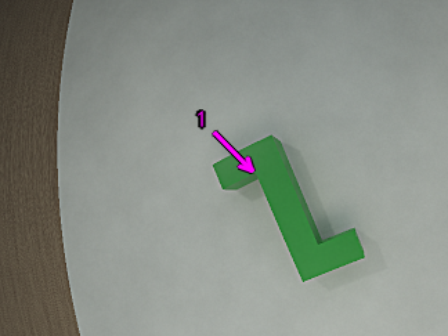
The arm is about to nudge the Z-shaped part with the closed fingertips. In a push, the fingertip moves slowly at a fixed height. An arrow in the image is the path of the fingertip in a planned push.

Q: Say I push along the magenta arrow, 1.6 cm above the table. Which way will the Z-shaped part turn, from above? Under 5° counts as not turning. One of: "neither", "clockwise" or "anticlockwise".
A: neither
